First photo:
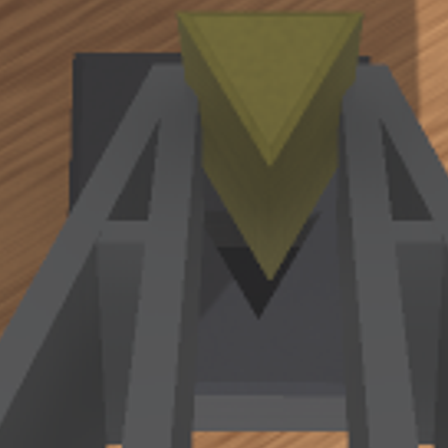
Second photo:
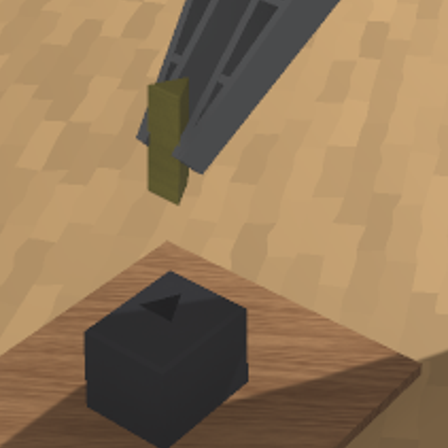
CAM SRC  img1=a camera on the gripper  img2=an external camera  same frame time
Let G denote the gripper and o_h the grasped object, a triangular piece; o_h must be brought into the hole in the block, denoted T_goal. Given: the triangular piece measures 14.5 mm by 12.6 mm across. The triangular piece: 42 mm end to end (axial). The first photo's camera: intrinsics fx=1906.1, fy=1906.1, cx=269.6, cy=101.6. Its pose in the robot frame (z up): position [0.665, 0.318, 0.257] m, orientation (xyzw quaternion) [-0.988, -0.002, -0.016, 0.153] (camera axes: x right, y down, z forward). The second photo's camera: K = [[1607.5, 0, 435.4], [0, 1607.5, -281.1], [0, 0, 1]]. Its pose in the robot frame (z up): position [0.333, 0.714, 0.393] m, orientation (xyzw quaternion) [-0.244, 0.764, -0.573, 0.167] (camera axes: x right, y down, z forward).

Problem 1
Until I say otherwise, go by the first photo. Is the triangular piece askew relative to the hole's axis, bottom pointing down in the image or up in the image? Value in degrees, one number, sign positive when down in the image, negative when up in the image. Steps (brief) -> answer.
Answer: Bottom at (270, 198)
30 mm back along its center line: (270, 106)
If it were straight, that would be at (282, 106)
The difference has a component of 0.5 px down in the image
At about 11.63 px/mm, that's 0.5 / 11.63 = 0.0 mm
Its tail end leans asin(0.0 / 30) = 0° that way
Answer: 0
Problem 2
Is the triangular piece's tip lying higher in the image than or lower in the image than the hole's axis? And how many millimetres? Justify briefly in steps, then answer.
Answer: Bottom at (270, 198), hole at (258, 246)
Gap along the axis ≈ 41.9 mm
Pushed straight in, it lands at (258, 289)
Its miss has a component of 42.4 px down in the image
Scale that way ≈ 8.28 px/mm
Offset = 42.4 / 8.28 = 5.1 mm
Answer: 5.1 mm lower
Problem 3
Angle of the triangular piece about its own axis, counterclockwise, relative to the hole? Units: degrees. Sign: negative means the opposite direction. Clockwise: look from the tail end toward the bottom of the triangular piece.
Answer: 0
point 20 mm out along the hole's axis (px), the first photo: (263, 204)
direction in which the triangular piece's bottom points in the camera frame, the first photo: [0.00, 0.30, 0.95]
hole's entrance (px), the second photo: (163, 306)
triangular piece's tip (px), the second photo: (171, 194)
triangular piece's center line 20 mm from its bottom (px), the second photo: (171, 143)
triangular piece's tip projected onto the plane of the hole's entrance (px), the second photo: (174, 299)
